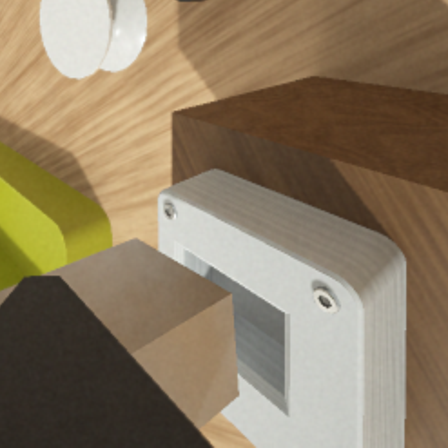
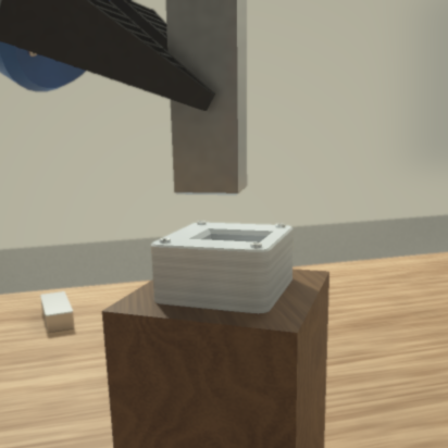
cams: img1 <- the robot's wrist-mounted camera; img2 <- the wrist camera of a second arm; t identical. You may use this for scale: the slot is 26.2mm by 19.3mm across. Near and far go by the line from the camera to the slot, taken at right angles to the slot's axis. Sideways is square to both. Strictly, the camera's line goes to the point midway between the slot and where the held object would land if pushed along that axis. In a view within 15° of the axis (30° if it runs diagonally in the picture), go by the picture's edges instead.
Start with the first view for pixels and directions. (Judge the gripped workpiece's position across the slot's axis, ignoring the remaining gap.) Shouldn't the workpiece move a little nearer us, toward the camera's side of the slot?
No
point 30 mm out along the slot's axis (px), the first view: (139, 382)
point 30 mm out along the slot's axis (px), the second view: (230, 162)
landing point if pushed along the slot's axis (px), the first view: (236, 268)
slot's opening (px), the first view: (224, 317)
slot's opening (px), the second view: (232, 234)
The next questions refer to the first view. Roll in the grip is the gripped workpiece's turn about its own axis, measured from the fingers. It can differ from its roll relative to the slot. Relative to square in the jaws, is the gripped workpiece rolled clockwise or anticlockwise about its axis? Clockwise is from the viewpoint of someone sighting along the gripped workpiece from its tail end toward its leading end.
anticlockwise
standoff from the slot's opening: 20.1 mm
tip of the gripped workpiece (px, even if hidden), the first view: (182, 304)
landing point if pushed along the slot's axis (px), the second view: (213, 241)
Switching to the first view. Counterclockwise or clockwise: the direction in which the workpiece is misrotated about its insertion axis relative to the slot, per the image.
counterclockwise
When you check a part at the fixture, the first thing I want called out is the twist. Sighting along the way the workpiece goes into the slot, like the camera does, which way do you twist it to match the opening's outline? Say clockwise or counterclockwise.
clockwise
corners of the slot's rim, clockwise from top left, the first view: (179, 250), (279, 316), (279, 401), (180, 317)
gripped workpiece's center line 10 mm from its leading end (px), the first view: (149, 322)
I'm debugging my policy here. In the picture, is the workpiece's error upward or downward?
Upward
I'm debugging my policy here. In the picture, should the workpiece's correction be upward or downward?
Downward
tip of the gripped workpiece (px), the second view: (211, 191)
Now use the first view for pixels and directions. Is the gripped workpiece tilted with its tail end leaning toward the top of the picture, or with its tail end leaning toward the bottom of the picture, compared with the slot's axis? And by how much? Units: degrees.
2.5° up
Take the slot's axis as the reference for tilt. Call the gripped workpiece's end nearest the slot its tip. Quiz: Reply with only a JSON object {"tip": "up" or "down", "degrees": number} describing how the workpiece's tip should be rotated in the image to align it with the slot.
{"tip": "up", "degrees": 2.5}
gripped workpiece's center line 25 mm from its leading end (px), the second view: (210, 124)
